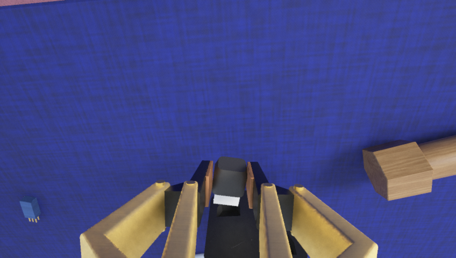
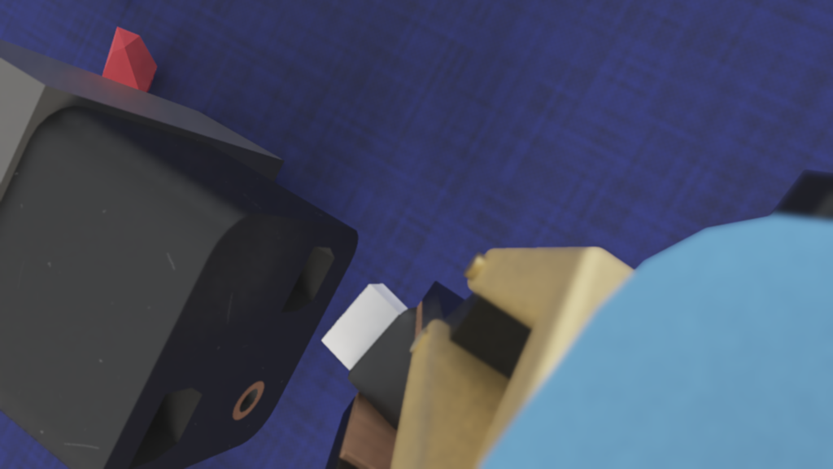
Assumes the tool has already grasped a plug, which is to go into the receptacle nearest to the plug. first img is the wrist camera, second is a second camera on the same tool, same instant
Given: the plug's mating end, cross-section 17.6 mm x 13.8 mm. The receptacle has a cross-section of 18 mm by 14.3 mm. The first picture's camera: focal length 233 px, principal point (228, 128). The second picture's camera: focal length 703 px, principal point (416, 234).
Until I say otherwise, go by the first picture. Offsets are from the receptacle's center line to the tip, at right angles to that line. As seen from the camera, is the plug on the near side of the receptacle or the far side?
near

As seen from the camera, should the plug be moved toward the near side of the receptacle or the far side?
far

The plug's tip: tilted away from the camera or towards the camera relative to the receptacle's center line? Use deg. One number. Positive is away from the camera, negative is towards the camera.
2

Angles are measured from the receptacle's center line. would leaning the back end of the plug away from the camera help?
yes

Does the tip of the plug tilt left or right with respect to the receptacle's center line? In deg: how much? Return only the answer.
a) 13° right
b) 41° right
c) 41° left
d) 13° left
d

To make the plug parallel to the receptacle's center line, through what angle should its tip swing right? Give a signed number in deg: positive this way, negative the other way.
13

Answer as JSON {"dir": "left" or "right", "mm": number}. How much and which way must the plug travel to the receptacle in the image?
{"dir": "right", "mm": 0.7}

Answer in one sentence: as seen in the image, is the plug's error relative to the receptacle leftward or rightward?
Its error is leftward.
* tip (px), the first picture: (226, 197)
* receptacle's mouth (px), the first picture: (228, 208)
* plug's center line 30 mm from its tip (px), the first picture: (231, 166)
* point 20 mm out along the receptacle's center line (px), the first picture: (225, 190)
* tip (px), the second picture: (356, 310)
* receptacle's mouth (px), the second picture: (310, 279)
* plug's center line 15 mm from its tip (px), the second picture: (400, 355)
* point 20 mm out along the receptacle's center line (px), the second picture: (376, 320)
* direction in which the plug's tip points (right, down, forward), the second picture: [-0.70, -0.66, 0.27]
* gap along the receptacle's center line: 15.3 mm
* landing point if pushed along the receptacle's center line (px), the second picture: (306, 278)
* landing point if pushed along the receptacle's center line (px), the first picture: (228, 211)

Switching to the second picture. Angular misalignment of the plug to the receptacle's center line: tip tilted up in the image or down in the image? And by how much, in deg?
up, 13°

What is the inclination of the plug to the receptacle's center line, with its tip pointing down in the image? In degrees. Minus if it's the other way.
-13
